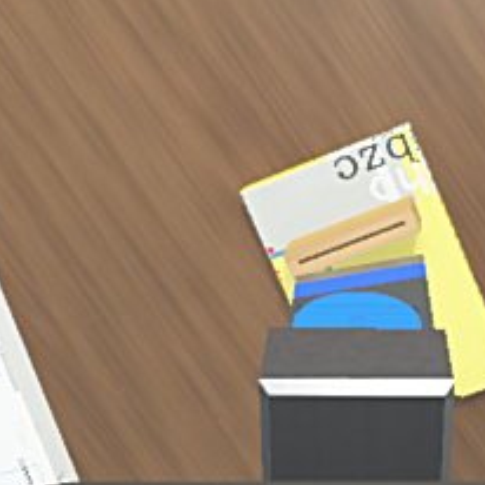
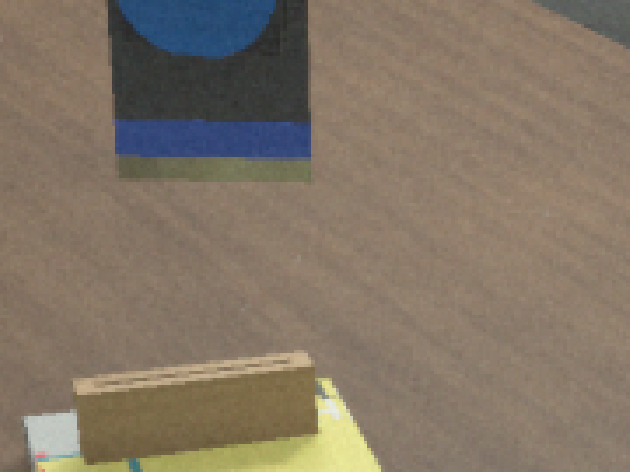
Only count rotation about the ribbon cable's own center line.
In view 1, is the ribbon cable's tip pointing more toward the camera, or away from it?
Away
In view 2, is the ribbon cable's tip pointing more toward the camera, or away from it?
Away
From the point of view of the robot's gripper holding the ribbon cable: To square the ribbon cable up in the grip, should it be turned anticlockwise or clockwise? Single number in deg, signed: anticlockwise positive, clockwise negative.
-11
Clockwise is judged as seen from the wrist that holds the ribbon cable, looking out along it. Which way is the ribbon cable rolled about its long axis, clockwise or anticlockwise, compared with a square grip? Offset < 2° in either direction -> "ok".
Anticlockwise
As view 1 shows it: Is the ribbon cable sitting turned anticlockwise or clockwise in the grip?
Anticlockwise
